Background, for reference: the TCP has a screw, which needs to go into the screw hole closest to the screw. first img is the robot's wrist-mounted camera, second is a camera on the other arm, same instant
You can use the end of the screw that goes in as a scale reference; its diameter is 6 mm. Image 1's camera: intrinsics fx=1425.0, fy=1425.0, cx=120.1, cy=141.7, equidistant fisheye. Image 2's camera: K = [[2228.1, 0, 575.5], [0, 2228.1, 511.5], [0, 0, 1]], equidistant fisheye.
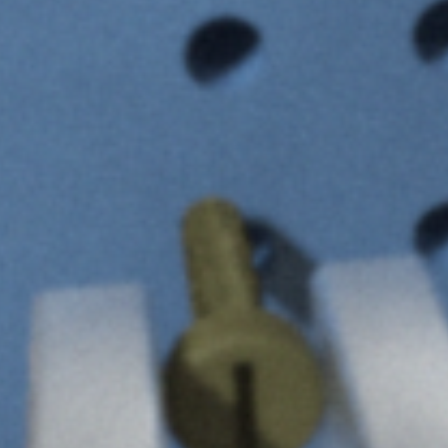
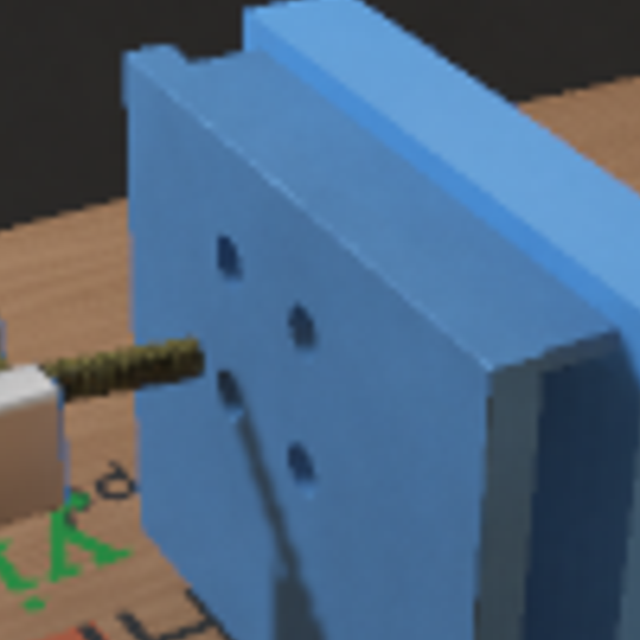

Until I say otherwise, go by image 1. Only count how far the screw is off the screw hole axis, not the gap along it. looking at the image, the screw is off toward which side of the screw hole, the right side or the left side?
the left side
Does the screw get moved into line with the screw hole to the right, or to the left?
right
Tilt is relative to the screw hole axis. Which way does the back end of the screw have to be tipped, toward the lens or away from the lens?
Away from the lens
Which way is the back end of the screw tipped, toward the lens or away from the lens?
Toward the lens
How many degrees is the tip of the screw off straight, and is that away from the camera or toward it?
6°, away from the camera
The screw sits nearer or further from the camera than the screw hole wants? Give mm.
Nearer, 6.0 mm.
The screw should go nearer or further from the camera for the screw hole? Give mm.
Further, 6.0 mm.
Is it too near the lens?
Yes
